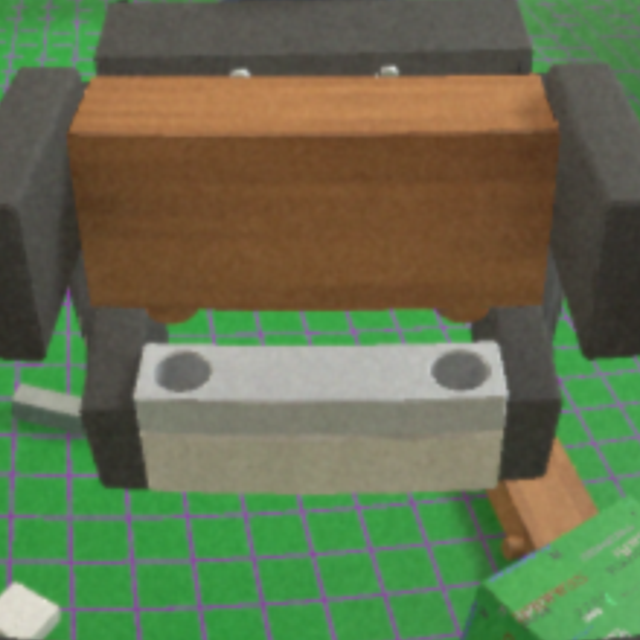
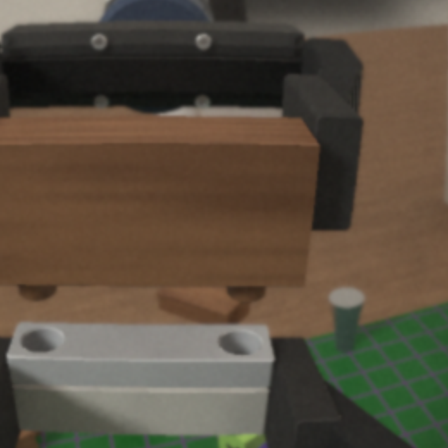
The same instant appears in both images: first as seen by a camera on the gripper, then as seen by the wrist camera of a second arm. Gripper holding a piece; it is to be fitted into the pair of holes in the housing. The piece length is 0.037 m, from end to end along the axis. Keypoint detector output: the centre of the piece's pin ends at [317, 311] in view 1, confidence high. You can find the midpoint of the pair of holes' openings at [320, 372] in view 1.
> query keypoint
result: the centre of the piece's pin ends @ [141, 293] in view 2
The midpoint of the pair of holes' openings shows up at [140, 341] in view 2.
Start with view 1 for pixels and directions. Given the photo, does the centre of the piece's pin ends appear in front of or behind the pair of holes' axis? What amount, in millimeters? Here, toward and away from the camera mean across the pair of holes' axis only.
Behind, 0.3 mm

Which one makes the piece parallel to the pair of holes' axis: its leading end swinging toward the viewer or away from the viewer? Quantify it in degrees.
0 degrees

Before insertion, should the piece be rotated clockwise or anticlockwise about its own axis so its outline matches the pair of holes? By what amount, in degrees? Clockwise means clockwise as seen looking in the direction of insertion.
0 degrees

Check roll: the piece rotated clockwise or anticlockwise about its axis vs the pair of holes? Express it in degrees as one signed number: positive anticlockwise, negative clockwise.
0

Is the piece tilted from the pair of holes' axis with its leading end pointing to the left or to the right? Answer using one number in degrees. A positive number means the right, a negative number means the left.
0
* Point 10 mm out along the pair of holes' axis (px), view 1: [319, 326]
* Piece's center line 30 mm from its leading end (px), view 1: [313, 148]
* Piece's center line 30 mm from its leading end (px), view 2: [138, 162]
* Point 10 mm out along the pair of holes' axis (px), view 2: [140, 304]
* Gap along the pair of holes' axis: 12.8 mm
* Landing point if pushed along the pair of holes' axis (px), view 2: [142, 341]
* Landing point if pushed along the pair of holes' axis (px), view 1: [318, 371]

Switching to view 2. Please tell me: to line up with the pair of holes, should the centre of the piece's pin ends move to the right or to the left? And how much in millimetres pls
Left, 0.3 mm
